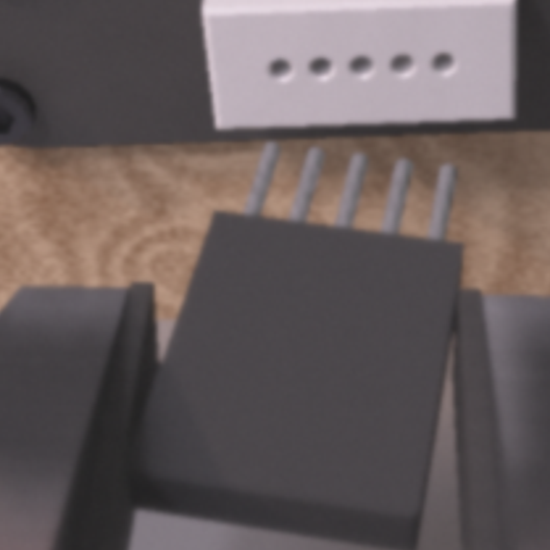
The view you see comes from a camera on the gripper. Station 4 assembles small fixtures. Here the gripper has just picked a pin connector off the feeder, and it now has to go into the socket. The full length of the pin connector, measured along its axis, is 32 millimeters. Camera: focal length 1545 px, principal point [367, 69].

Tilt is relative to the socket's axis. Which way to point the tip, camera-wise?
Away from the camera.
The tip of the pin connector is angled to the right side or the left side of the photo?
It is angled to the right side.
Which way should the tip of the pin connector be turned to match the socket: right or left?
Left
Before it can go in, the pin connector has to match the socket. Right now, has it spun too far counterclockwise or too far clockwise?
clockwise
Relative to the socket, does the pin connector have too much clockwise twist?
Yes.
